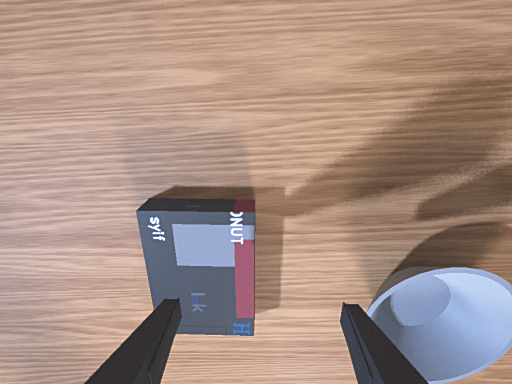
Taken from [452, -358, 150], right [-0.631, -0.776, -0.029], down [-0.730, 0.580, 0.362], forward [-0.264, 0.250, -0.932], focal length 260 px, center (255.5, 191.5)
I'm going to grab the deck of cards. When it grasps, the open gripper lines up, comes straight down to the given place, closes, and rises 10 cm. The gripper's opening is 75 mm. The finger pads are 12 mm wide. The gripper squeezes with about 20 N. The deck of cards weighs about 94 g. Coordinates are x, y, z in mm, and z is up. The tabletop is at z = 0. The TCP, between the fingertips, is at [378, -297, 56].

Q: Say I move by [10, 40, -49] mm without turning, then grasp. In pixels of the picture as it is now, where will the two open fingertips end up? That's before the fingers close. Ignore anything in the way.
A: [150, 270] and [261, 273]

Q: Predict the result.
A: It's held firmly, and lifts cleanly.

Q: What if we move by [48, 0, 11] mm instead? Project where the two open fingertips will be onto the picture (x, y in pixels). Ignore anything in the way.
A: [83, 252] and [279, 257]

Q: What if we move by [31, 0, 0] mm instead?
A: [131, 264] and [302, 268]
